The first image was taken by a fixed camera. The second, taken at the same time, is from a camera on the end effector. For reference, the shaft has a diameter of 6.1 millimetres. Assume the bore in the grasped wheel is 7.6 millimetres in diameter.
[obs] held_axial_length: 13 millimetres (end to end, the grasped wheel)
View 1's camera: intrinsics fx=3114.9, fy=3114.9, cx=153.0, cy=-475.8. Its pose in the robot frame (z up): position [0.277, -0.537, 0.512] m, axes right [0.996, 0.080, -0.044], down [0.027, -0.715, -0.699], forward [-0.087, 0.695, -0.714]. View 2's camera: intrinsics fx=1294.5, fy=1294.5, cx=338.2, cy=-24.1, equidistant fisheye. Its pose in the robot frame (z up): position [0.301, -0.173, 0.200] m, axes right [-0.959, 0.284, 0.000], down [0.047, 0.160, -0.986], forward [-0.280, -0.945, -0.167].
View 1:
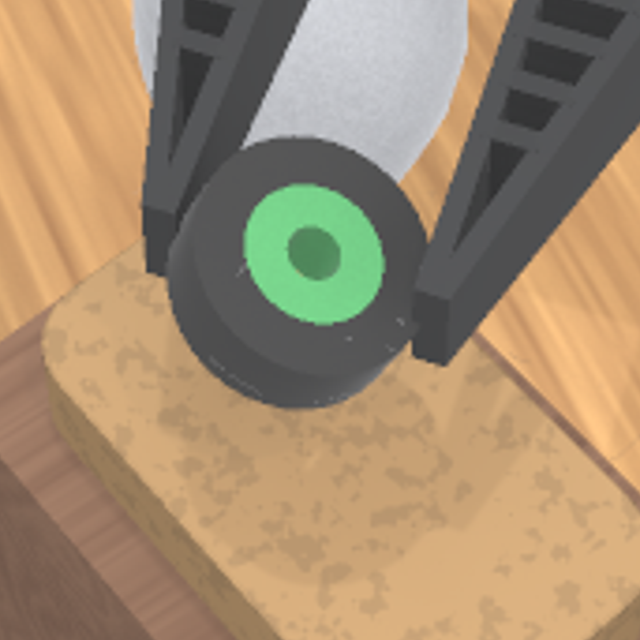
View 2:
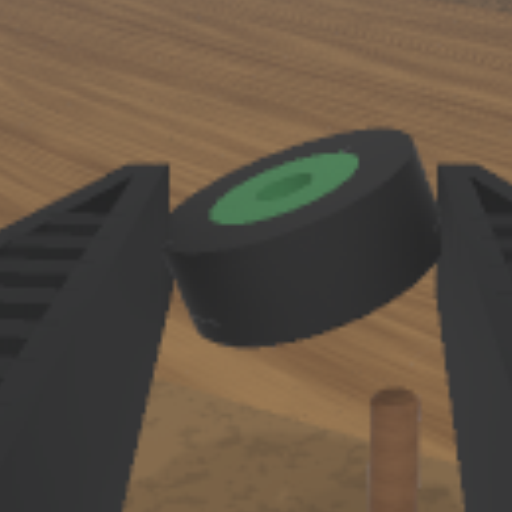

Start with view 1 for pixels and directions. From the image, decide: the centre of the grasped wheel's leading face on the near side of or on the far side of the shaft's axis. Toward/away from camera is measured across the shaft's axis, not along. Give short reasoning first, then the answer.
View 1: leading end at (283, 291), shaft at (249, 251)
View 2: leading end at (321, 280), shaft at (395, 396)
Let g be the gap along the axis, d the offset away from view 1's camera, and s the offset to the right in view 1
s ≈ 4.5 mm
In view 1 it looks -5.5 mm out along the axis: 0.52 g + 0.85 d - 0.01 s = -5.5
In view 2 it looks 14.4 mm out along the axis: 0.88 g - 0.43 d - 0.19 s = 14.4
Solving: g = 10.9 mm, d = -13.1 mm
Answer: Near side
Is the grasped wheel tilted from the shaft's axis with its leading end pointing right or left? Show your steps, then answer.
Leading end at (283, 291)
10 mm back along its center line: (306, 262)
If it were straight, that would be at (282, 252)
The difference has a component of 24.0 px right
At about 7.51 px/mm, that's 24.0 / 7.51 = 3.2 mm
Its top leans asin(3.2 / 10) = 19° that way, so its leading end points left
Answer: Left
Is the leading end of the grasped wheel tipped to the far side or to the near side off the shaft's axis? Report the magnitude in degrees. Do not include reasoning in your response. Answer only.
Far side, 8°
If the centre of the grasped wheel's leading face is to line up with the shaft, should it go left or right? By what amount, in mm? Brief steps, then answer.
Leading end at (283, 291), shaft at (249, 251)
Gap along the axis ≈ 10.9 mm
Pushed straight on, it lands at (284, 332)
Its miss has a component of 32.4 px right
Scale that way ≈ 7.17 px/mm
Offset = 32.4 / 7.17 = 4.5 mm
Answer: Left, 4.5 mm
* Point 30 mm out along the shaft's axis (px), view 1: (244, 132)
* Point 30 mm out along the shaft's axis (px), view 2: (399, 161)
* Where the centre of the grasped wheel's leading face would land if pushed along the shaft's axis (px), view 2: (321, 358)
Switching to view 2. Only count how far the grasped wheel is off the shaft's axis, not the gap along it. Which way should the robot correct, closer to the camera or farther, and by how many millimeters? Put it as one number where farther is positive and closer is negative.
-10.3 mm
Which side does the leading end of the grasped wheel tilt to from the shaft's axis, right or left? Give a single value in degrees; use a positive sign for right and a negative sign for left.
20
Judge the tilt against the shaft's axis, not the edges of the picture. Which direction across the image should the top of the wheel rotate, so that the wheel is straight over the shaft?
Right
